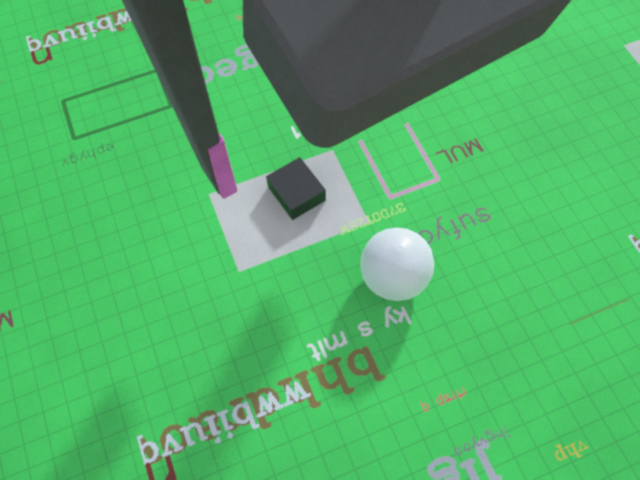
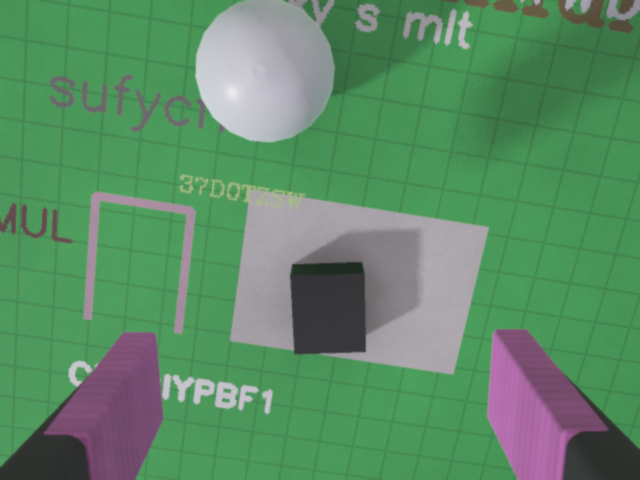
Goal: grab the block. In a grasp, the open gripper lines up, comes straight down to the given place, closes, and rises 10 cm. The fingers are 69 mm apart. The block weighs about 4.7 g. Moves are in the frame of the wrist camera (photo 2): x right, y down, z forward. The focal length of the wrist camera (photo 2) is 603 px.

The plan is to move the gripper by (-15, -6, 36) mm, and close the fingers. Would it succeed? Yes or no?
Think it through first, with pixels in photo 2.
Open fingertips: (141, 326) and (397, 324)
Their height above the table: 16 mm
Way in: clear.
Between the pads: nothing. They close 6 mm short of it.
Answer: No
